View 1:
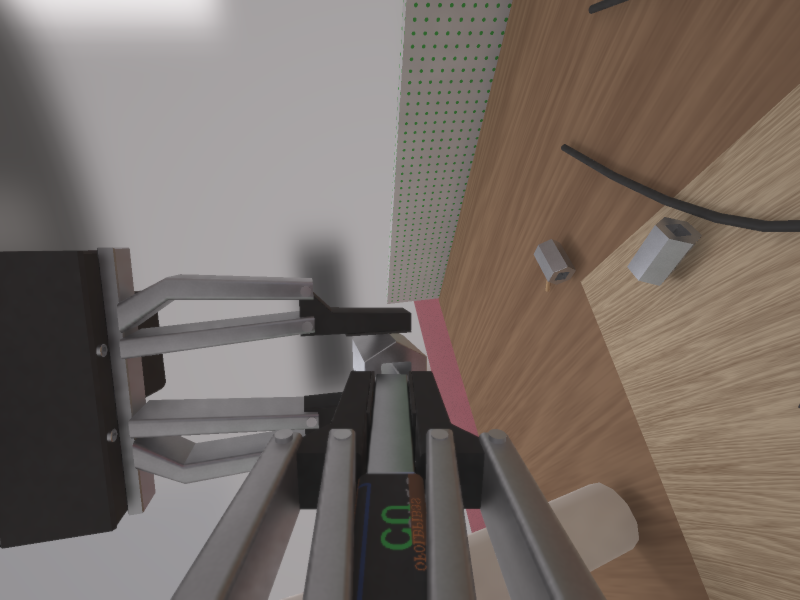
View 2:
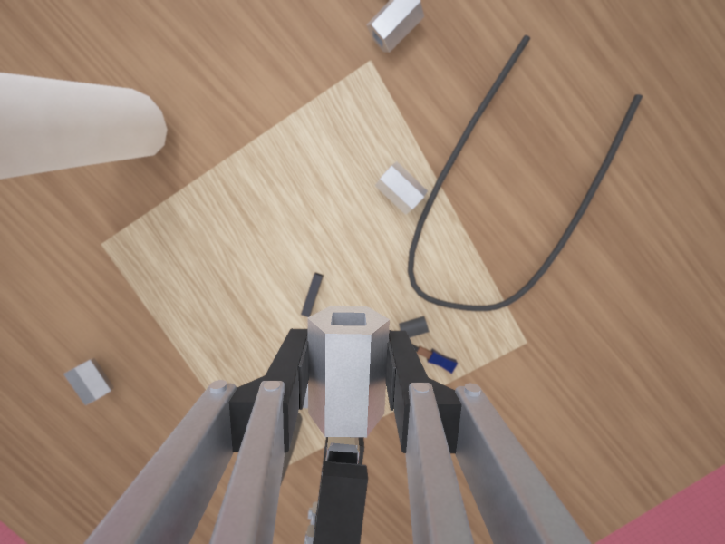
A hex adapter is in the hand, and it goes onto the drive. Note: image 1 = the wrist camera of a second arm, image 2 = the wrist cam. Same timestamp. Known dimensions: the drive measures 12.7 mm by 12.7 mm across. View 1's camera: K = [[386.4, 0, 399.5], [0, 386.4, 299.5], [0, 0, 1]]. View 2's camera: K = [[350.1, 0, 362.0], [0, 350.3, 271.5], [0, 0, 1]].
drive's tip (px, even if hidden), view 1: [391, 386]
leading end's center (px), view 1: [396, 377]
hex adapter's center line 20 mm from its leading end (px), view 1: [387, 363]
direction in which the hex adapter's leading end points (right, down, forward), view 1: [0.24, 0.13, -0.96]
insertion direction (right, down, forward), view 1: [0.02, 0.24, -0.97]
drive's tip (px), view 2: [344, 438]
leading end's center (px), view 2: [346, 414]
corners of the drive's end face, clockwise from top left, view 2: [331, 430], [356, 433], [357, 446], [330, 443]
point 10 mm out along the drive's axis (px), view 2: [347, 414]
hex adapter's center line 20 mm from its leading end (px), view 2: [347, 370]
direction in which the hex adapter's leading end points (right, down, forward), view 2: [-0.03, 0.97, 0.26]
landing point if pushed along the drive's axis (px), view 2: [343, 435]
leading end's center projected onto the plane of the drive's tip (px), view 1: [396, 387]
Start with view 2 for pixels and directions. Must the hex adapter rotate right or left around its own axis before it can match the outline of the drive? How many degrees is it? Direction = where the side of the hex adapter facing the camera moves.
0.6° right
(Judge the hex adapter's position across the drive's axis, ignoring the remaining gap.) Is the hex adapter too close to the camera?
No.
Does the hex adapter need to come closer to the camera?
Yes.
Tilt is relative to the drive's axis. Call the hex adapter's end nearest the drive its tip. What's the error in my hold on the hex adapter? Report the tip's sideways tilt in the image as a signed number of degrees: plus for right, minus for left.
5.1°
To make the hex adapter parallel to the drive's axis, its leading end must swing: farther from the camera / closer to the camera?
closer
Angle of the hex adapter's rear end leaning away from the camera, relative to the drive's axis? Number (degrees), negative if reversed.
-13.0
